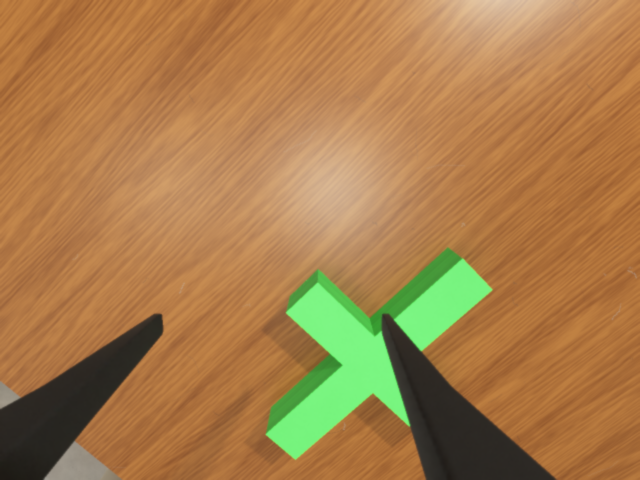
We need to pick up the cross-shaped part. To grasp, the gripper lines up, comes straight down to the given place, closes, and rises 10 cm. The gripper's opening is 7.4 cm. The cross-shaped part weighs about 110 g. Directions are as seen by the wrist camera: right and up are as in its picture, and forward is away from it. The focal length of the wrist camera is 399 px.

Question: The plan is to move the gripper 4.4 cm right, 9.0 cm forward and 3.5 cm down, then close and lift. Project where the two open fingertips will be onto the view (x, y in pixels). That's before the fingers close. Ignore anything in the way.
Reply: (303, 352) and (435, 352)

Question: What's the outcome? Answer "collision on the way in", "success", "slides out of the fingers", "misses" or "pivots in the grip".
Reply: success

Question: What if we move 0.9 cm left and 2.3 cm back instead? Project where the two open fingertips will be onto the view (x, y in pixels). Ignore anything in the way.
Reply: (97, 339) and (360, 339)

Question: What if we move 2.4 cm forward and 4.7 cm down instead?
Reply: (186, 429) and (372, 429)

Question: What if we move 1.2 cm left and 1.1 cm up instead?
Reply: (128, 290) and (347, 290)

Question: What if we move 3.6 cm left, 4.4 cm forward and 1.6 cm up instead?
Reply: (121, 265) and (286, 265)
